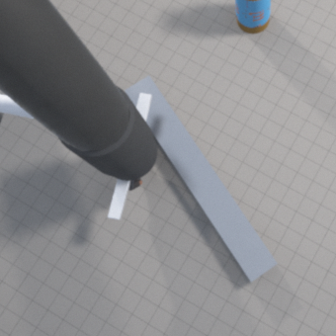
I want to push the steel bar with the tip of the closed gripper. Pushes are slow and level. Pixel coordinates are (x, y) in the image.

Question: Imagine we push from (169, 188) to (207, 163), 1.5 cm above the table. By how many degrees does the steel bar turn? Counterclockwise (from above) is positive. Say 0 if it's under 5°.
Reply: -20
